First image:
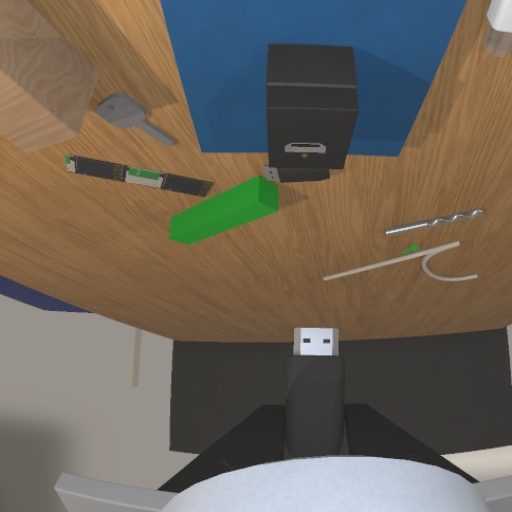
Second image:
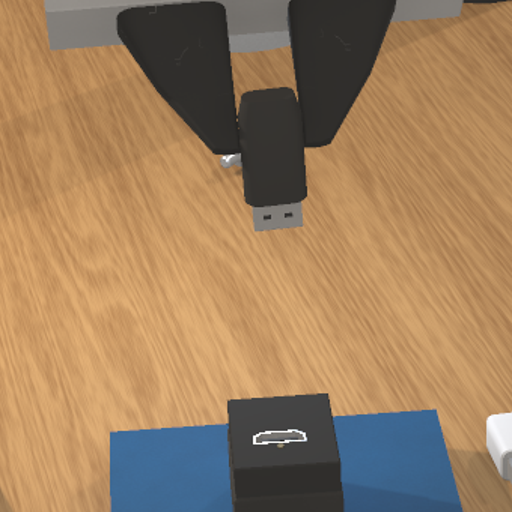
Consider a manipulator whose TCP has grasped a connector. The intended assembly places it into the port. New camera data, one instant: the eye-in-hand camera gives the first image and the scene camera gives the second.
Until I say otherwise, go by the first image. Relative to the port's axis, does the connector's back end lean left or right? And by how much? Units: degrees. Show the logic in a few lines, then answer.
Tip at [316, 328]
30 mm back along its center line: [314, 423]
If it were straight, that would be at [317, 423]
The difference has a component of 3.1 px left
At about 3.28 px/mm, that's 3.1 / 3.28 = 0.9 mm
Its back end leans asin(0.9 / 30) = 2° that way, so its tip points right
Final answer: left, 2°
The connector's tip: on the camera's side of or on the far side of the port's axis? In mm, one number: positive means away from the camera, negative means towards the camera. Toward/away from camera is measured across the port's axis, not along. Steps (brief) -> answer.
The first image: tip at [316, 328], port at [305, 147]
The second image: tip at [278, 226], port at [279, 436]
Let g be the gap along the axis, d the offset away from the first image's camera, and s the offset to the right in the first image
s ≈ 2.8 mm
In the first image it looks 55.8 mm out along the axis: 0.83 g + 0.56 d - 0.01 s = 55.8
In the second image it looks 60.7 mm out along the axis: 0.84 g - 0.53 d + 0.07 s = 60.7
Solving: g = 69.7 mm, d = -3.7 mm
Final answer: -3.7
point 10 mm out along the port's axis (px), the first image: [305, 169]
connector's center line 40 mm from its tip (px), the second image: [268, 98]
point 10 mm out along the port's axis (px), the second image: [278, 408]
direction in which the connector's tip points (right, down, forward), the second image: [0.10, 0.86, 0.50]
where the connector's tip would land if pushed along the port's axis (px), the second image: [286, 430]
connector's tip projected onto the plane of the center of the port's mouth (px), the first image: [312, 142]
